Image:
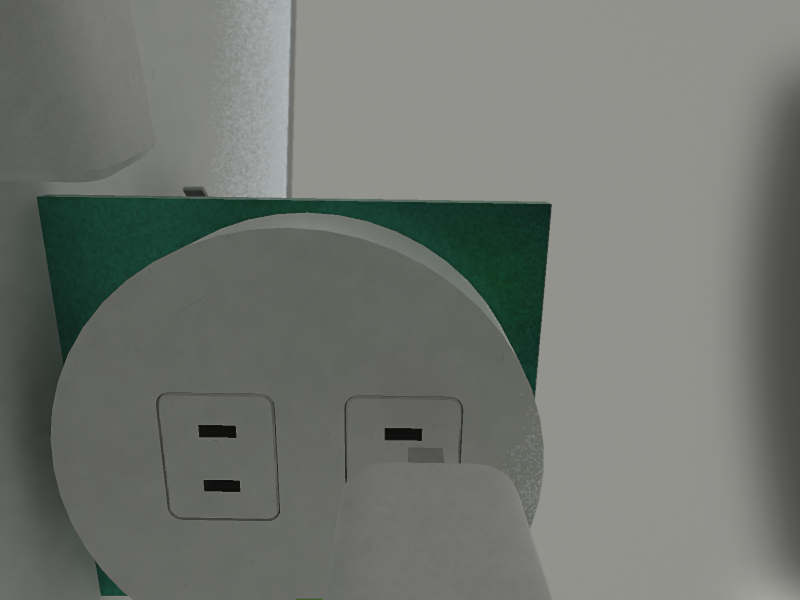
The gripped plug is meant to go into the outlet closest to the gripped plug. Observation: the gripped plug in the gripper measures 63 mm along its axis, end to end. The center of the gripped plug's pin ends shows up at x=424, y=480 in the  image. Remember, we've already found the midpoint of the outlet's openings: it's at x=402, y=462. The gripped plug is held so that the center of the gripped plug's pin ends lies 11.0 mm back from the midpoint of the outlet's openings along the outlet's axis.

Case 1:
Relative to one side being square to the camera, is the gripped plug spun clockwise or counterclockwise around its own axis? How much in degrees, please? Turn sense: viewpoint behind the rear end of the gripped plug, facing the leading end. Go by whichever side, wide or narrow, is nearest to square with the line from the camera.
4 deg clockwise

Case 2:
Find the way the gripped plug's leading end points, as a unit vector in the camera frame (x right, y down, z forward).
[0.01, -0.28, 0.96]

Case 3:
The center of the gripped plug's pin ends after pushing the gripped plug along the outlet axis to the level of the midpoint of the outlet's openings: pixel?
x=422, y=449
